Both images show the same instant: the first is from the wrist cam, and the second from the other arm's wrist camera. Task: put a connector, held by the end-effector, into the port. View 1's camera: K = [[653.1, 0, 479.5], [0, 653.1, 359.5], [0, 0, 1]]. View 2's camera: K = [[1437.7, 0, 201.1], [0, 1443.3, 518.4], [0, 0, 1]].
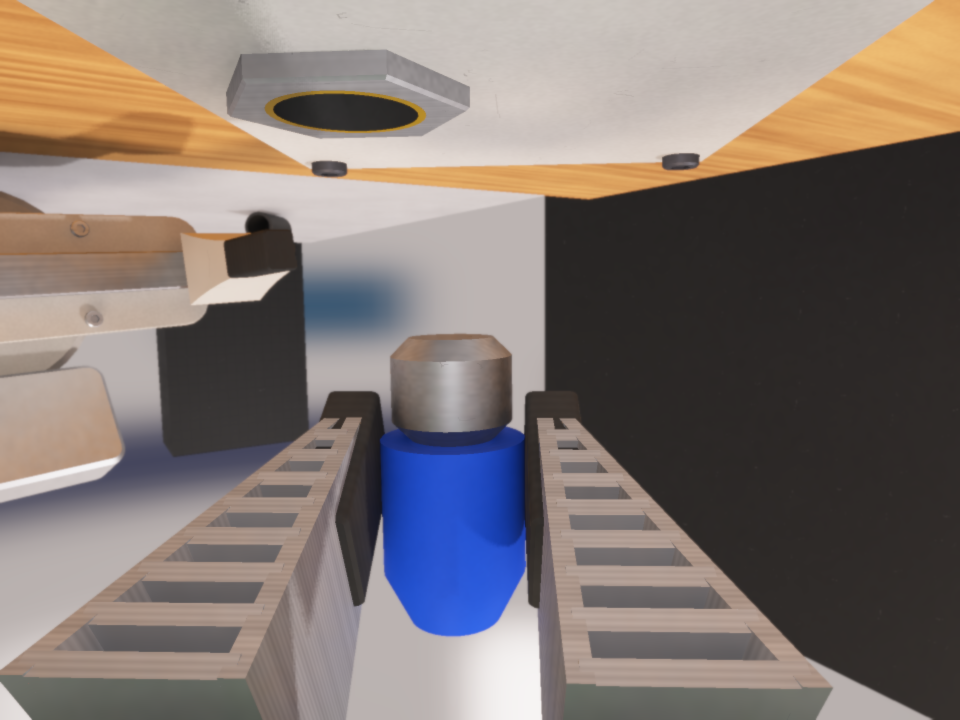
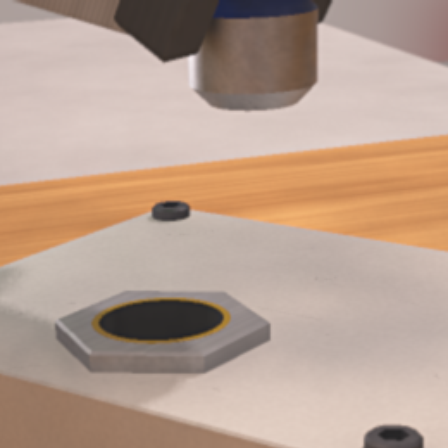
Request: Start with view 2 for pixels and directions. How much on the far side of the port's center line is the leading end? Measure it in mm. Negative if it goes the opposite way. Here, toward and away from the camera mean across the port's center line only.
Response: 4.1

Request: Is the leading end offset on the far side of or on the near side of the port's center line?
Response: Far side

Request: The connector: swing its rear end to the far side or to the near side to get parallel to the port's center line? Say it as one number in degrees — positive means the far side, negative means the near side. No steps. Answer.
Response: 0

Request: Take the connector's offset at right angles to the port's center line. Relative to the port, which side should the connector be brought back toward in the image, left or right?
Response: Left

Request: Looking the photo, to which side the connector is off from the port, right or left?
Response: Right
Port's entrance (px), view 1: (347, 114)
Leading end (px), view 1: (450, 336)
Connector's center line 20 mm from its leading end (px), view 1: (453, 478)
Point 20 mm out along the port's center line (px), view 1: (352, 280)
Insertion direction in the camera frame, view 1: [-0.01, -0.99, -0.11]
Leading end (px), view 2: (253, 102)
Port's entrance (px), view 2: (161, 319)
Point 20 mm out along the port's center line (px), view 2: (153, 173)
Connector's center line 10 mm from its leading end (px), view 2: (252, 21)
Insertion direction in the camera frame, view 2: [0.04, 0.89, 0.45]
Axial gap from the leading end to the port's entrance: 27.7 mm
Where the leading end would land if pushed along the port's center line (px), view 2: (257, 306)
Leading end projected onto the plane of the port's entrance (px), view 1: (447, 128)

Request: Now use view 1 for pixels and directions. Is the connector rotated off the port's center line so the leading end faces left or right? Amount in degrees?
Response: 0°
